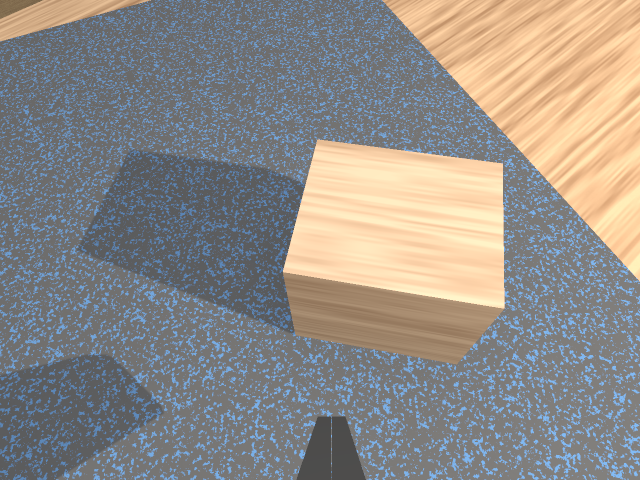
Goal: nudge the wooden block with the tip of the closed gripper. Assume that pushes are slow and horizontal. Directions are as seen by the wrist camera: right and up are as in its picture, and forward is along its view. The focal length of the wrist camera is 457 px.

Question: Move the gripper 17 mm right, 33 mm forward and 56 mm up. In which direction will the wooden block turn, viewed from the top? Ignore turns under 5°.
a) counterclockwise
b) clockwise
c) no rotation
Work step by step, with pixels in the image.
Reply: The push goes from (331, 439) to (380, 229).
In the image, it goes mostly up.
The center of mass is at (390, 256). Projected to the push's height, it's at (395, 232).
The push's line passes left of the center of mass.
Pushing up, left of the center of mass, turns it clockwise.
Answer: b

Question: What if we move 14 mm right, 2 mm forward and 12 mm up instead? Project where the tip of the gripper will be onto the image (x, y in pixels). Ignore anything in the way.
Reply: (382, 390)

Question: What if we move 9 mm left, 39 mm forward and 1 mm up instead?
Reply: (303, 386)

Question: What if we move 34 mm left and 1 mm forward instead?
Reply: (202, 438)

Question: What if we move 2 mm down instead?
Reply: (331, 446)
